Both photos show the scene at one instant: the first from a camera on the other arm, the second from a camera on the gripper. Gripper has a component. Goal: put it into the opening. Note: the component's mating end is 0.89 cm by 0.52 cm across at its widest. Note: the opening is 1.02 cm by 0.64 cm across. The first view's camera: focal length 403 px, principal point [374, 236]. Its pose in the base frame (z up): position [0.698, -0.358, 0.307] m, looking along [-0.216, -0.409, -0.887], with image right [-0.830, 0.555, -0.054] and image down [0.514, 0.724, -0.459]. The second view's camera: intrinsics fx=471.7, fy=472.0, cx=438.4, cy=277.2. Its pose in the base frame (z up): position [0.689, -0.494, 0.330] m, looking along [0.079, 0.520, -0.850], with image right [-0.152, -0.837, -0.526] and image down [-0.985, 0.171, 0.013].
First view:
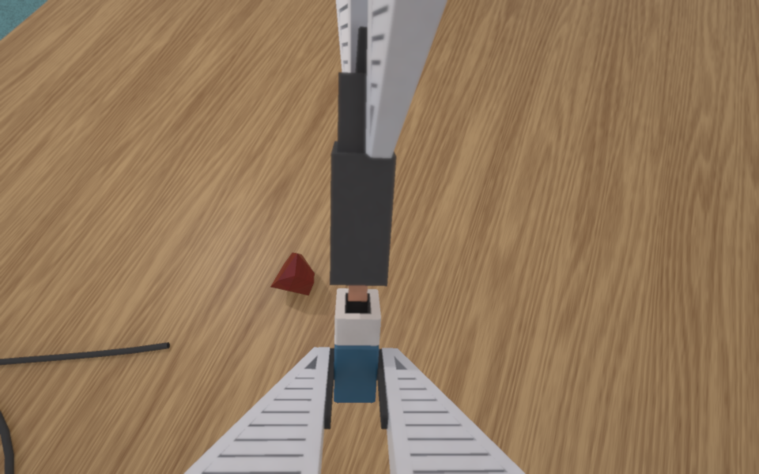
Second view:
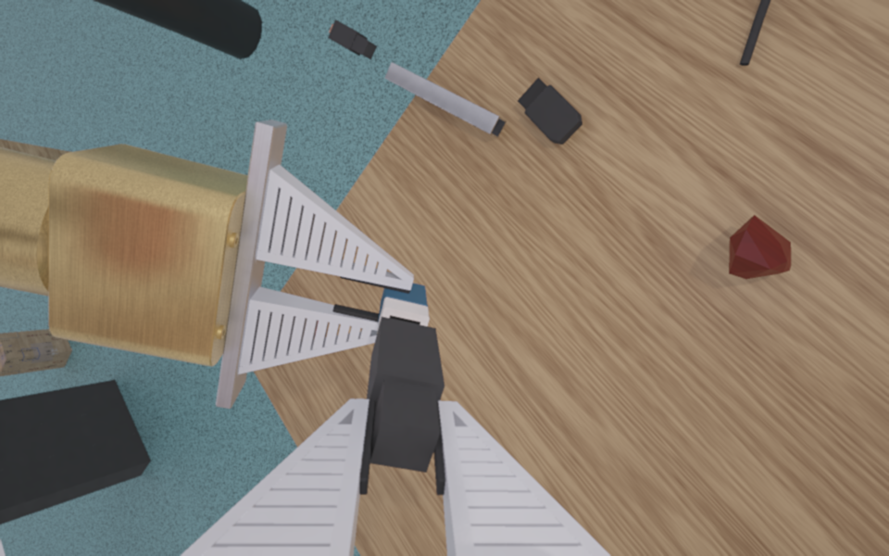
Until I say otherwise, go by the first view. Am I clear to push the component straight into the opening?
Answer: Yes. It's lined up and straight, so slide it straight in.
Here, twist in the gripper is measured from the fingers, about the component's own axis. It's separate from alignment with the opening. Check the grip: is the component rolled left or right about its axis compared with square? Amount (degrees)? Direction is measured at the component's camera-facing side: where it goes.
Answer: Left, 11°
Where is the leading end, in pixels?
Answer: [357, 293]
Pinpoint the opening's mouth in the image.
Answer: [357, 302]
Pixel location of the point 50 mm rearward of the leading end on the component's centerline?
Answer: [364, 110]
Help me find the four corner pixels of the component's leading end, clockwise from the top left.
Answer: [349, 285], [365, 286], [366, 301], [348, 300]
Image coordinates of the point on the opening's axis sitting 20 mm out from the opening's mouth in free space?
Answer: [360, 238]
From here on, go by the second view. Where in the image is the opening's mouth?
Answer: [402, 327]
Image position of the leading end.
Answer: [403, 331]
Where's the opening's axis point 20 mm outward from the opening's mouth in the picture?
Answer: [402, 356]
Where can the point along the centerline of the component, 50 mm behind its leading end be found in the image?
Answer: [404, 424]
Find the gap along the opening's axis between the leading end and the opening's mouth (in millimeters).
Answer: 3.2 mm
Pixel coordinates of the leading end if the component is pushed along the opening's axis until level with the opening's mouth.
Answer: [403, 327]
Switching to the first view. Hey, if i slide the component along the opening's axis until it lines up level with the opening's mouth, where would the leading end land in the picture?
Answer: [357, 302]
